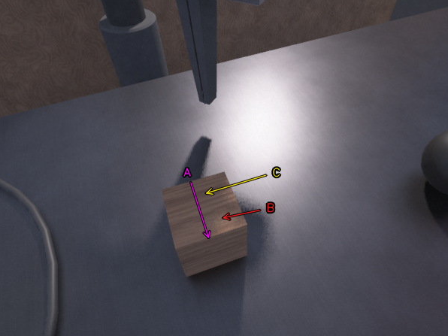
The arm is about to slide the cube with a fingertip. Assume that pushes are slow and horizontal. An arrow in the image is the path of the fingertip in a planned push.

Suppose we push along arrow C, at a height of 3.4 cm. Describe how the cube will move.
It slides, and turns counterclockwise by about 30° (seen from above).
